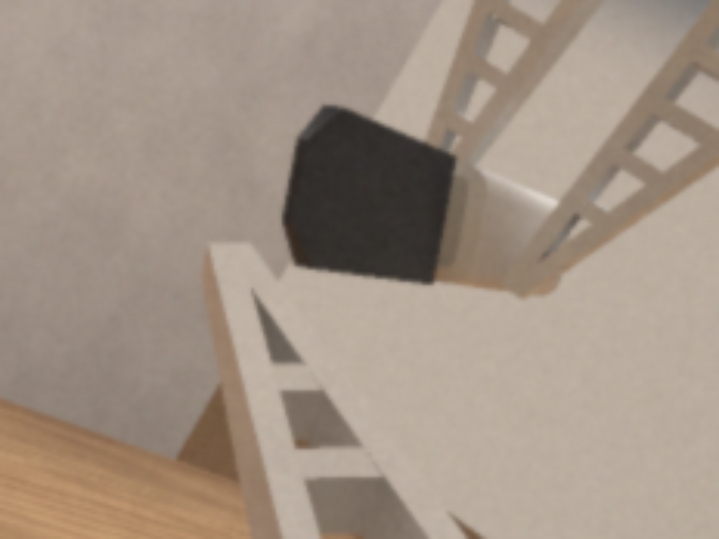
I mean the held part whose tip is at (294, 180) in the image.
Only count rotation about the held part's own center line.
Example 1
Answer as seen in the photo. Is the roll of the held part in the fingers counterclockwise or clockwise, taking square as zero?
counterclockwise
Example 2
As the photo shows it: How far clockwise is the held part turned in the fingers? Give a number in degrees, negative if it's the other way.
-26
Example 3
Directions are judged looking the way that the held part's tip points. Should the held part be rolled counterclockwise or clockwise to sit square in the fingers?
counterclockwise
